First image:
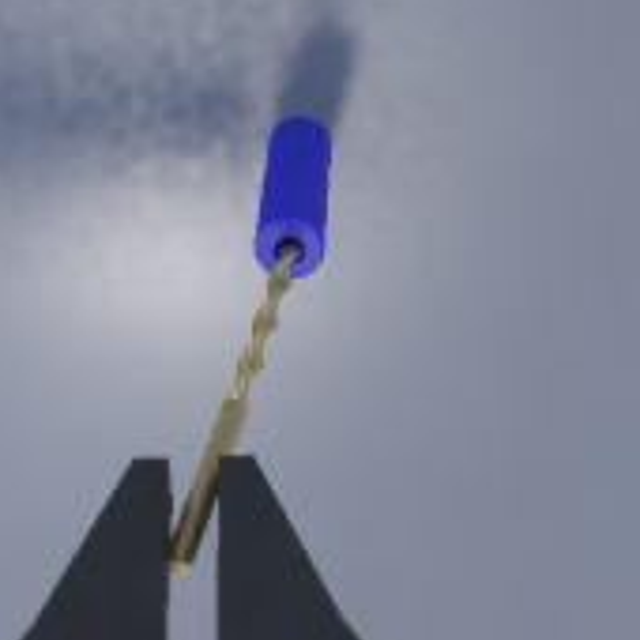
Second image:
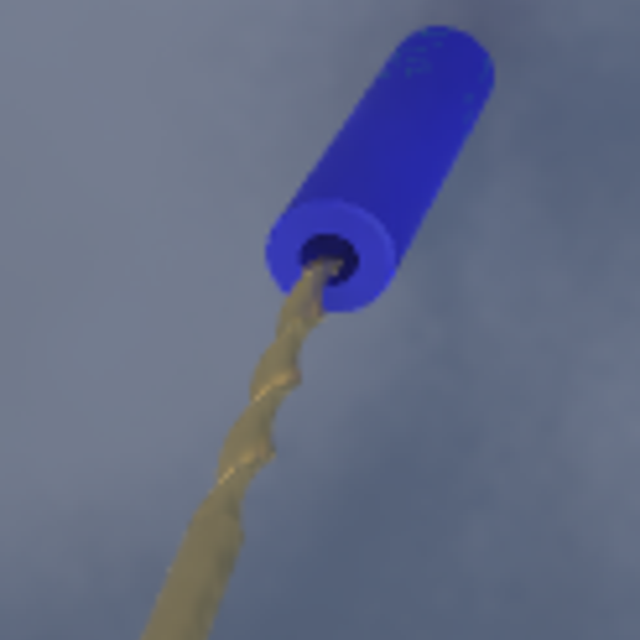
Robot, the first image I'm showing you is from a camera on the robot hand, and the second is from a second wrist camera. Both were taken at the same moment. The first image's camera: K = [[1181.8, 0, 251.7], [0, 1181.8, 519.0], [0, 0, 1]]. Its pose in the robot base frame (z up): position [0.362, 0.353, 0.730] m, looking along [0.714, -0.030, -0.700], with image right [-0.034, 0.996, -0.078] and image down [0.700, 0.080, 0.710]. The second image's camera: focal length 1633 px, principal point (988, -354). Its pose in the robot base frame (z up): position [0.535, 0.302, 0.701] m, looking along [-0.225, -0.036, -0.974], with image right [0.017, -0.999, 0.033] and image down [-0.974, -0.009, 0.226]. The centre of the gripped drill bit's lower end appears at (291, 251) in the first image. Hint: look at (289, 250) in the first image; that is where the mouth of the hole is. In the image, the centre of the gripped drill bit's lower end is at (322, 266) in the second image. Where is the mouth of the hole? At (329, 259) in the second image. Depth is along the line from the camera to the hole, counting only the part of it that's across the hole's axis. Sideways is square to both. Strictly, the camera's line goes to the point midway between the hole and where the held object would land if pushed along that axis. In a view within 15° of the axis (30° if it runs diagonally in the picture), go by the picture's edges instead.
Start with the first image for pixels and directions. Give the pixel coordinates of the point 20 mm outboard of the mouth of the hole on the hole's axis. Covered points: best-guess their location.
(280, 333)
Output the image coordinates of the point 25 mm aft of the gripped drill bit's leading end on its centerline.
(249, 366)
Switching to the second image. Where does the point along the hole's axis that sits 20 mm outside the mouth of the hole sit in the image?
(223, 432)
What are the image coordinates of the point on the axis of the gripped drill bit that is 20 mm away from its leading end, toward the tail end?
(263, 414)
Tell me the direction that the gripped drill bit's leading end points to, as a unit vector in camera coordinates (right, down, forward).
[-0.20, -0.14, 0.97]
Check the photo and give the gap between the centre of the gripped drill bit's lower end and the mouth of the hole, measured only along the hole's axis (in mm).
0.5
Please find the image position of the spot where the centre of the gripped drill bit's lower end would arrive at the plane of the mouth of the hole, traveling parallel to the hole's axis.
(324, 263)
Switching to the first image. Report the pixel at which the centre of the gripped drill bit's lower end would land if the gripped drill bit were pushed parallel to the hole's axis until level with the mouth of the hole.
(291, 249)
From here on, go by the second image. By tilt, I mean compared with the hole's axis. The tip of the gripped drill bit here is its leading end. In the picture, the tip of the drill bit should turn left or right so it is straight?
right
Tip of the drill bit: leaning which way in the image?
Left
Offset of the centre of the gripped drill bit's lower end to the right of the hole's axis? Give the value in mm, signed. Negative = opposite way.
-0.2
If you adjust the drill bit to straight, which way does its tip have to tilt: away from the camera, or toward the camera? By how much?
Toward the camera, 9 degrees
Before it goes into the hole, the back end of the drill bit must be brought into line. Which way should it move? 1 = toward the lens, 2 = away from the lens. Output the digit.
2
